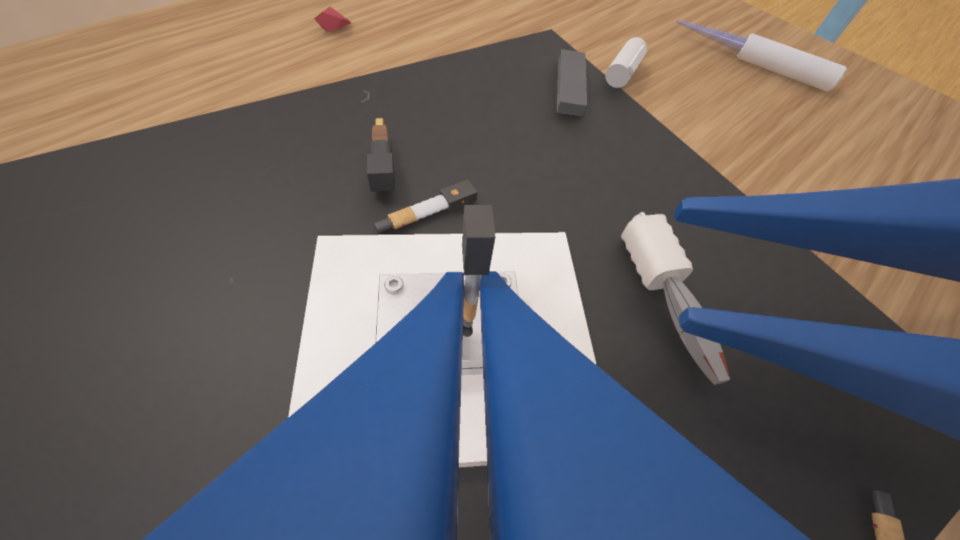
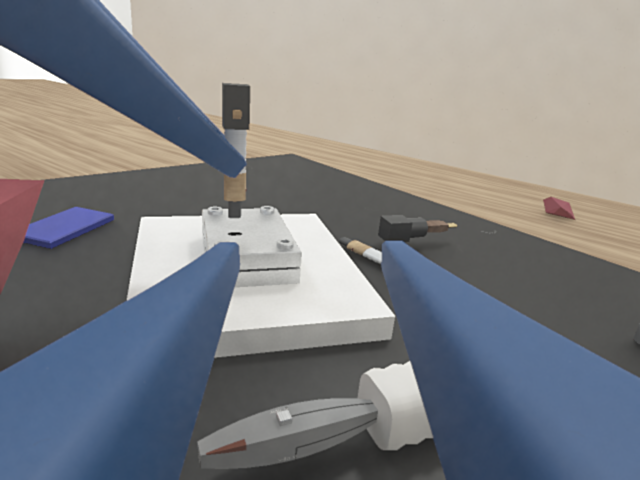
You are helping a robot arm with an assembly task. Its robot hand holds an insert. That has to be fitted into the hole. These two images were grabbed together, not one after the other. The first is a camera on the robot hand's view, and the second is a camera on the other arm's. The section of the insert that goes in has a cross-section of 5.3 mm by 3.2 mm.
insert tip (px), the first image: (467, 320)
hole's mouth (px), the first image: (466, 328)
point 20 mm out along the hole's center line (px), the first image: (470, 300)
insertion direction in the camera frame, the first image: [-0.08, 0.54, 0.84]
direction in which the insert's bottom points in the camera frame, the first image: [-0.08, 0.54, 0.84]
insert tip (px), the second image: (234, 217)
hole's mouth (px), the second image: (235, 233)
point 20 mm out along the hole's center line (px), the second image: (235, 185)
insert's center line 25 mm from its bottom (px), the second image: (235, 154)
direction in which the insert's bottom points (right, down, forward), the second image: [-0.08, 0.92, 0.38]
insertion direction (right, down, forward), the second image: [-0.08, 0.92, 0.38]
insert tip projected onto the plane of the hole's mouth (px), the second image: (234, 233)
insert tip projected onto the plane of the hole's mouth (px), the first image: (466, 329)

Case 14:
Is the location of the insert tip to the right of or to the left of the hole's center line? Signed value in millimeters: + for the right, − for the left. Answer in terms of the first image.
-0.1

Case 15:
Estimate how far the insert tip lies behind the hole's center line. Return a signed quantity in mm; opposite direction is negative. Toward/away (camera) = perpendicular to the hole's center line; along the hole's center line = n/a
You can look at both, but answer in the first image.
-0.3
